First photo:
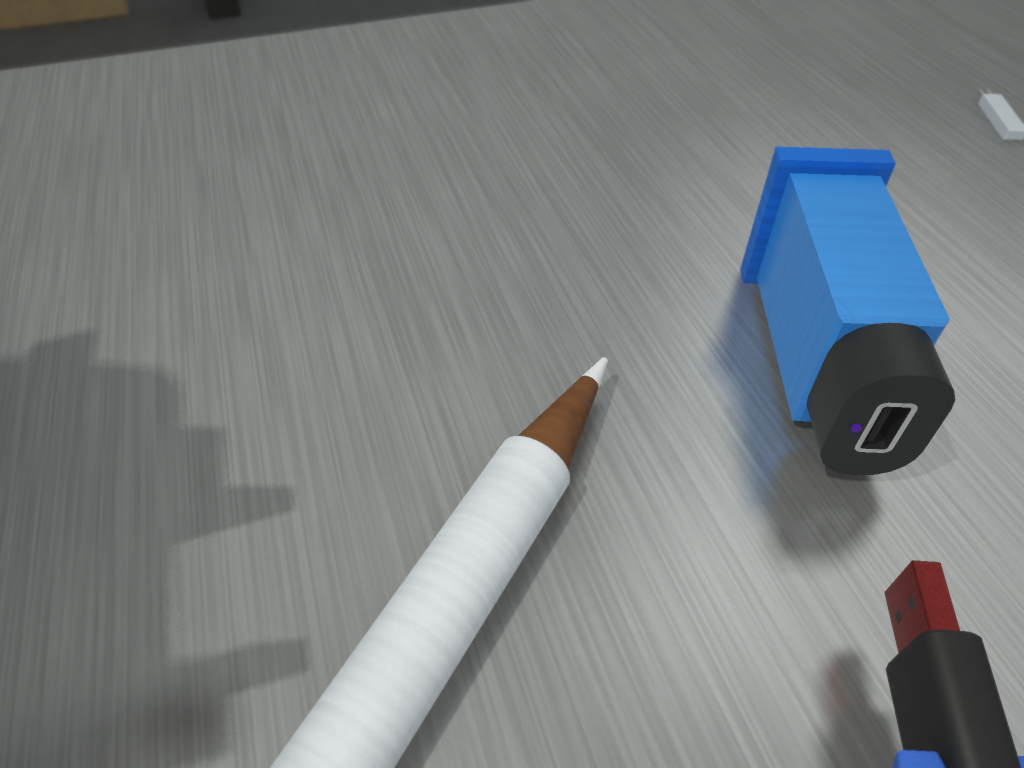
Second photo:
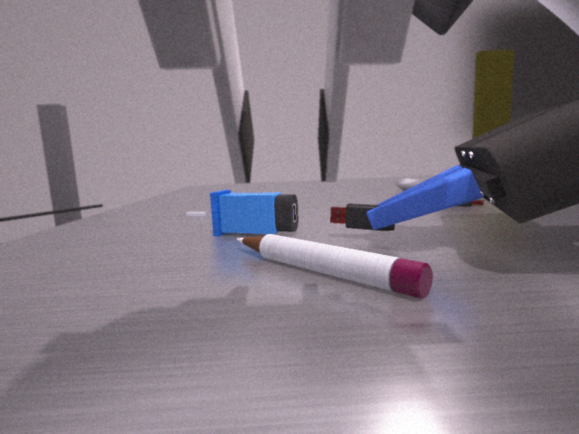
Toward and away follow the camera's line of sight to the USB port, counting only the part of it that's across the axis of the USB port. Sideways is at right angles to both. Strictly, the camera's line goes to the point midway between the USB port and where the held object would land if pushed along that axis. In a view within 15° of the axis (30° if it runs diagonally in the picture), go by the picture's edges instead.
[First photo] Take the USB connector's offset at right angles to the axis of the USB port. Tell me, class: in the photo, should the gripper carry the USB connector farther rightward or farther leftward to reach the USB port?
It should carry it farther rightward.

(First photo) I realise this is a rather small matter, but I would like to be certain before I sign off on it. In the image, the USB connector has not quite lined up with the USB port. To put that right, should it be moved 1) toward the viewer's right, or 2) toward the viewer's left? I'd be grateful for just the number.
1

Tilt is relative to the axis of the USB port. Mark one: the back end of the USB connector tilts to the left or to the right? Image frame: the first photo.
left

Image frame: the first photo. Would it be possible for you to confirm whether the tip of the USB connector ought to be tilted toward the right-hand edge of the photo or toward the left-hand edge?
It ought to be tilted toward the left-hand edge.
